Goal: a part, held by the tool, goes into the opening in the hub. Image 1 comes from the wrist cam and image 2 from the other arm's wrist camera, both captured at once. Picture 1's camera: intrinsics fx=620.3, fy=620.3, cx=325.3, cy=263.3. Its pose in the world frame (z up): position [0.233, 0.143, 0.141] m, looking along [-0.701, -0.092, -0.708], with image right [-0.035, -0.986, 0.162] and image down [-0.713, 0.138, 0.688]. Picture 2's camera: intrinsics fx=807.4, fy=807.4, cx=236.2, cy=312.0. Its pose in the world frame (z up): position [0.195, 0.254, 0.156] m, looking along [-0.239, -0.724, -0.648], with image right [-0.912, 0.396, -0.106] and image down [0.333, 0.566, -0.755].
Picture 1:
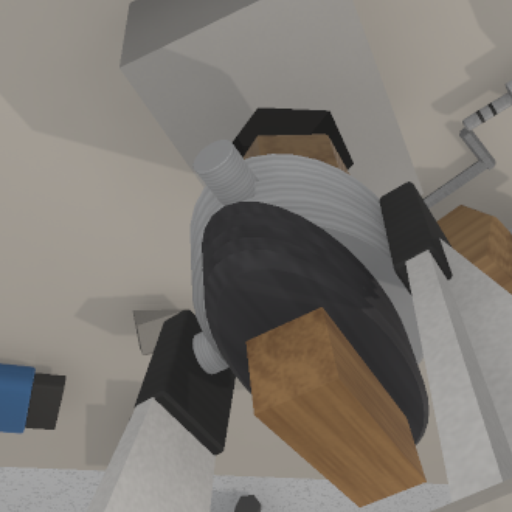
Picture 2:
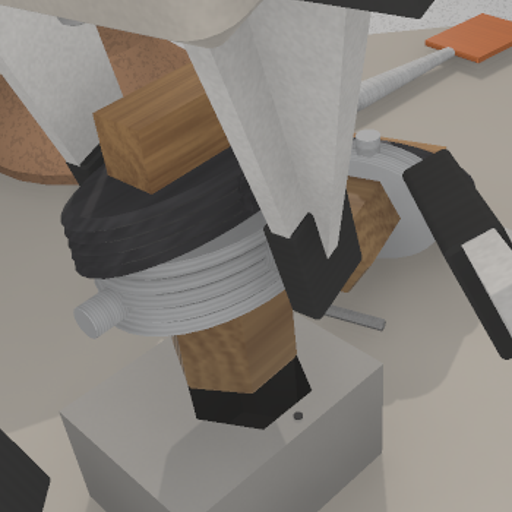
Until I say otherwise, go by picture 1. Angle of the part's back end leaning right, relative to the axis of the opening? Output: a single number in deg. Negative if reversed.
1
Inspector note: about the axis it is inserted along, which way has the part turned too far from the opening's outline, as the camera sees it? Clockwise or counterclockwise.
counterclockwise
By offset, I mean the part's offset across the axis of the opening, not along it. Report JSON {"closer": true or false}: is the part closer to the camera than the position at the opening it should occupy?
{"closer": true}
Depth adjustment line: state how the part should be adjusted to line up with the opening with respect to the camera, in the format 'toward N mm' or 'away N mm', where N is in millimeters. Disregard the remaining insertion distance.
away 2 mm
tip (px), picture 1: (289, 182)
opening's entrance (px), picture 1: (288, 161)
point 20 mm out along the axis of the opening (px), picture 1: (300, 221)
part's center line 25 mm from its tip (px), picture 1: (308, 268)
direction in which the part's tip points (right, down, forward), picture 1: [-0.18, -0.68, 0.71]
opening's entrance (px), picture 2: (246, 381)
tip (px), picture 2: (234, 353)
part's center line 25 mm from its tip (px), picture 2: (218, 256)
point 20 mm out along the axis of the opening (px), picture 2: (237, 312)
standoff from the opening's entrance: 10 mm
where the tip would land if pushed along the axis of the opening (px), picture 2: (239, 387)
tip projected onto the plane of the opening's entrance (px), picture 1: (283, 154)
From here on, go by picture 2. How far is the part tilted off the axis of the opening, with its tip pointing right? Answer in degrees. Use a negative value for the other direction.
1
